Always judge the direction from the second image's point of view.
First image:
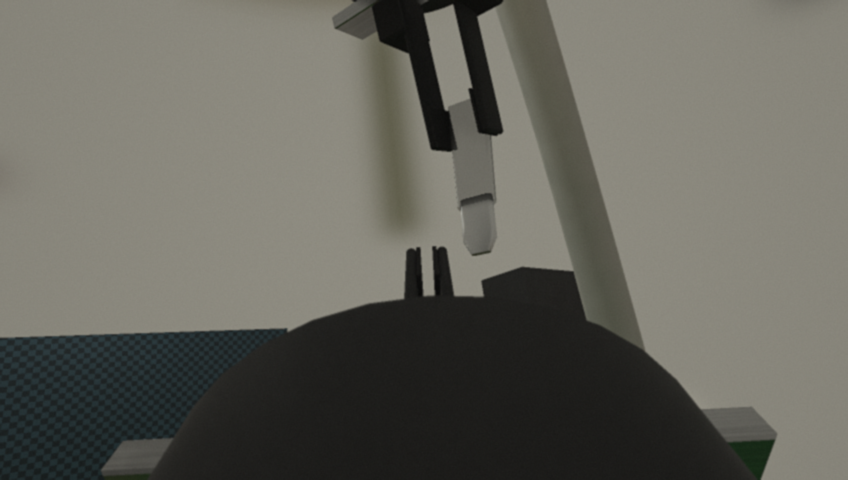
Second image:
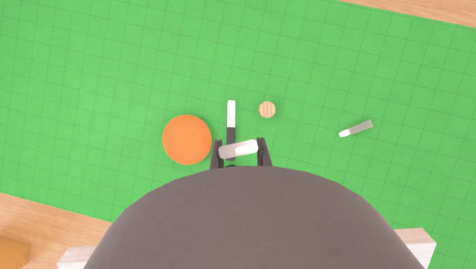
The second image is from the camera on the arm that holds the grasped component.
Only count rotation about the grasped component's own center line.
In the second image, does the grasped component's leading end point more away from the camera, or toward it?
Away

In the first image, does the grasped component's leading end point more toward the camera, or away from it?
Toward

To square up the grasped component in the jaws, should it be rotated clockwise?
Yes
